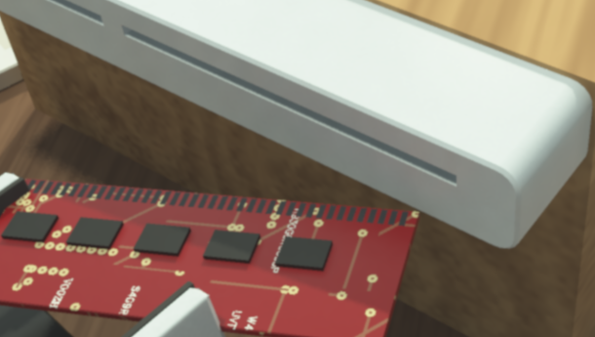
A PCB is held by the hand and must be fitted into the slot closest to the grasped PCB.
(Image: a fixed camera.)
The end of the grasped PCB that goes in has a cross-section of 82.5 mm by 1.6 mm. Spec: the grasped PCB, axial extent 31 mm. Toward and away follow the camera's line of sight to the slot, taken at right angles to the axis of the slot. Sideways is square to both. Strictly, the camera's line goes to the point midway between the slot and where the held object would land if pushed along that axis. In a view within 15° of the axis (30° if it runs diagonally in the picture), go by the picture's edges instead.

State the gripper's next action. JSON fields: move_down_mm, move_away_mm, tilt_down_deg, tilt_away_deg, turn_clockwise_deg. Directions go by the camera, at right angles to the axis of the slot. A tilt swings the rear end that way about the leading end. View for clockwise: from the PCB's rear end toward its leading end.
{"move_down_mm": -6.0, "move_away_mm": -12.2, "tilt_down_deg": -16, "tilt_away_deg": 15, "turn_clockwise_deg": 4}

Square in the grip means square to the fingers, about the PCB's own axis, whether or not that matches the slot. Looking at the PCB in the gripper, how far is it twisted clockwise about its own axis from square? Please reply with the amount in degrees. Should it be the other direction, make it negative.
5.4

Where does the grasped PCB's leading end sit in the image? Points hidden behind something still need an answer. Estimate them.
(214,196)

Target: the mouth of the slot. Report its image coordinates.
(274,98)

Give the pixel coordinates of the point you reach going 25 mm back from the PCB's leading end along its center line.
(166,295)

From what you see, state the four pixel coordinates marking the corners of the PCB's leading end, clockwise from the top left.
(34,178), (409,210), (410,216), (37,184)

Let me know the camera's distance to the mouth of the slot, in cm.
20.8 cm

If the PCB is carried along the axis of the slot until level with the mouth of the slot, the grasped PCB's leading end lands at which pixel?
(272,142)
